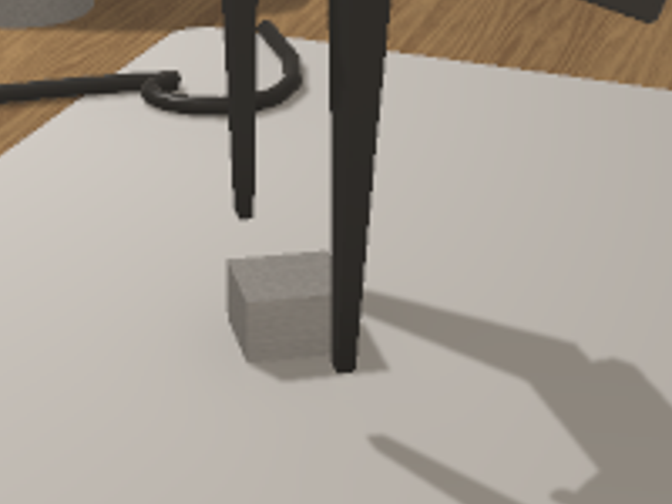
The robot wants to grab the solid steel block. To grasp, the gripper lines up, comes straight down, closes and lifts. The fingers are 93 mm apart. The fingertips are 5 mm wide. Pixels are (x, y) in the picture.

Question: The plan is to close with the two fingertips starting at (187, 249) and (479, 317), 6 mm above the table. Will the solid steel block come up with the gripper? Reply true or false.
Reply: false
